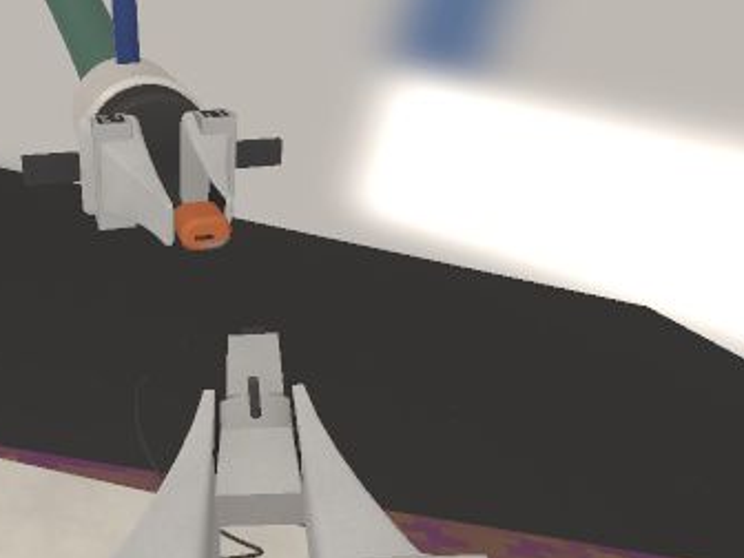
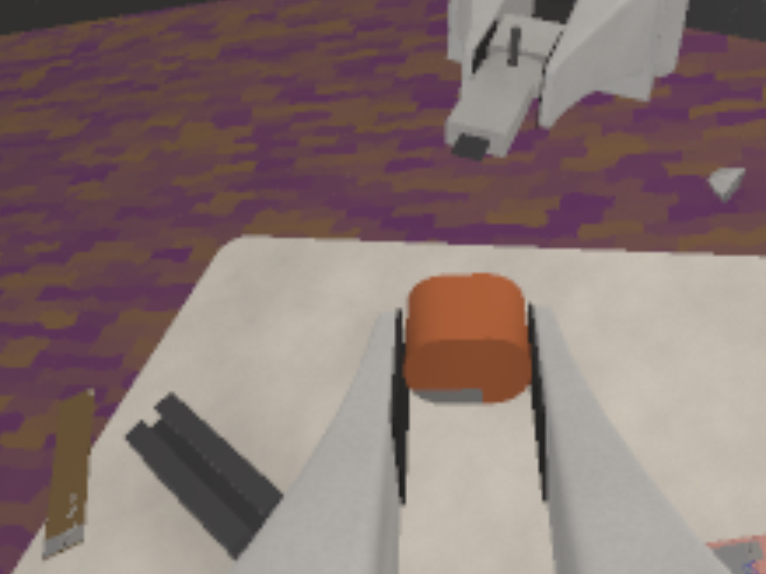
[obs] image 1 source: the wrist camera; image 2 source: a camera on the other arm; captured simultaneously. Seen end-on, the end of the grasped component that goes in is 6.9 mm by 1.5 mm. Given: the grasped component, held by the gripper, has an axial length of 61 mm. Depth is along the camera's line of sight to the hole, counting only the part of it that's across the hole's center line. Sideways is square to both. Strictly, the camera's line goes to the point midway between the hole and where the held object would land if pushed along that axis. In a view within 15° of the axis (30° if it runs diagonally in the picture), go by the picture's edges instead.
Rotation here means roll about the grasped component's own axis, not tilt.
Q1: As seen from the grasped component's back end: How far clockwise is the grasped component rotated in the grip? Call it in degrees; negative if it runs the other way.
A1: 0
